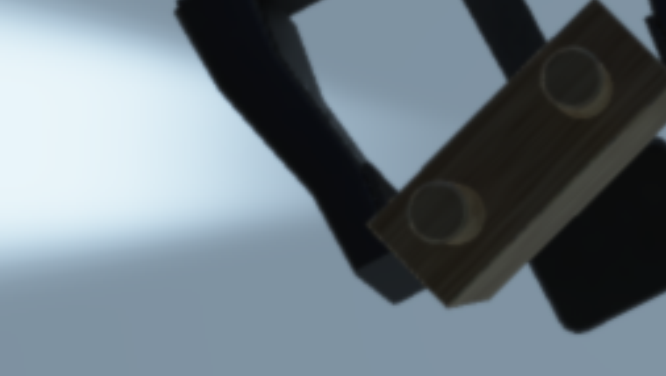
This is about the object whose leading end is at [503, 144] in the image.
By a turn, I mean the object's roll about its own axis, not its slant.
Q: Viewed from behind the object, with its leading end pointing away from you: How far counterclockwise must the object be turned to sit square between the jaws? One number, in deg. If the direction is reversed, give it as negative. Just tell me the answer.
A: +17

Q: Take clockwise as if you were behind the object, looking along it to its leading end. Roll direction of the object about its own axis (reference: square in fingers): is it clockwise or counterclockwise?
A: clockwise

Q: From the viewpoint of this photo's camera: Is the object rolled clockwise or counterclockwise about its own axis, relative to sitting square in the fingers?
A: counterclockwise

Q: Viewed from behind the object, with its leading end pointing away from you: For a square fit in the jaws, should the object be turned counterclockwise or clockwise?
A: counterclockwise
